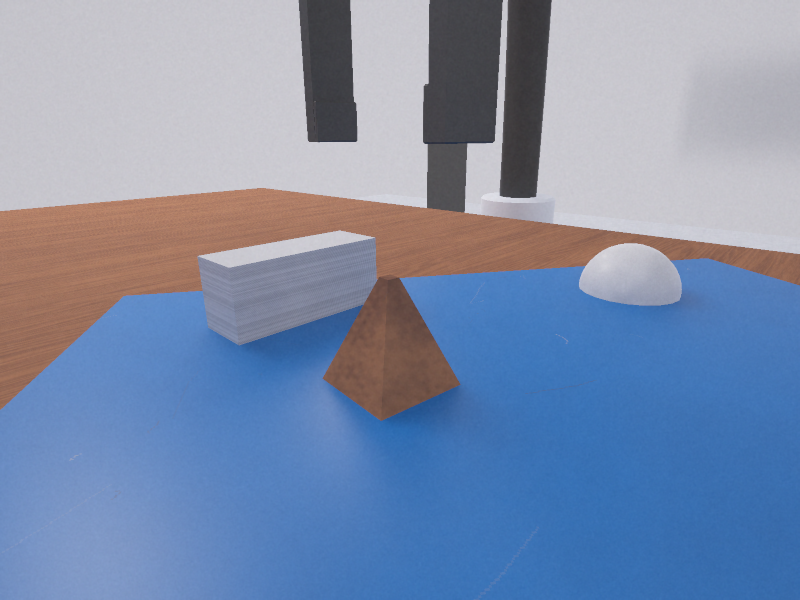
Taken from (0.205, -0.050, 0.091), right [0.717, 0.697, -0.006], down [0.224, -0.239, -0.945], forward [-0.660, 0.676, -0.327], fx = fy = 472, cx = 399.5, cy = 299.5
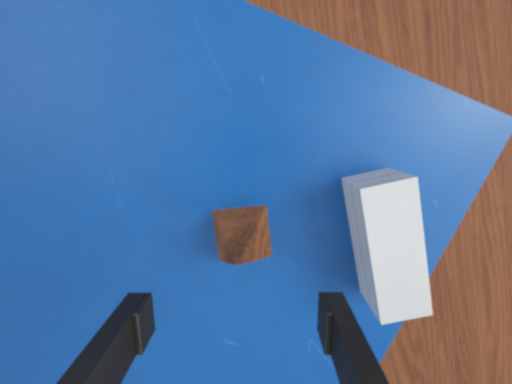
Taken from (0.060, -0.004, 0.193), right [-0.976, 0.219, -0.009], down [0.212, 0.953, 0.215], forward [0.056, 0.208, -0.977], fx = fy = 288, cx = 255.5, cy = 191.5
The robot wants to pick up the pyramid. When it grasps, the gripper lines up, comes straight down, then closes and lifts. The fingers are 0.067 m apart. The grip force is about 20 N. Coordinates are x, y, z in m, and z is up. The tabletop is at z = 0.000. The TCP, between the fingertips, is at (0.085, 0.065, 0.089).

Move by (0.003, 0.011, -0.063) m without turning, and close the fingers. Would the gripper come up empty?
No
